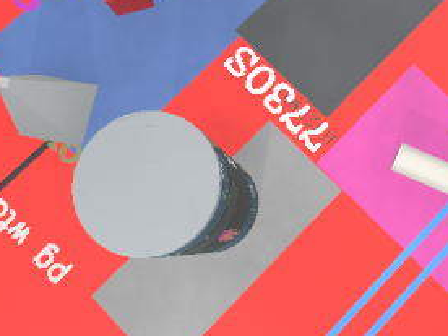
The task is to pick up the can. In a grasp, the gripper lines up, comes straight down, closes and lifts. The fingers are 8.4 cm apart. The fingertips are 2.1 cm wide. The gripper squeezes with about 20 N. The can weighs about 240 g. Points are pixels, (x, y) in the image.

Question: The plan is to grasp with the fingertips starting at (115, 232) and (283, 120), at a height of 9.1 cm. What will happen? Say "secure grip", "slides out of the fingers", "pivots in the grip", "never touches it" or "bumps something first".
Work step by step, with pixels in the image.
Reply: Way in: clear.
The fingers overlap it by 4.3 cm from their tips.
Width at the pads: 5.5 cm
Once gripped, the pads press on it head-on.
Weight: about 240 g
Center of mass: (185, 195), 0.1 cm horizontally from the middle of where it's gripped
The pads can hold that.
Answer: secure grip
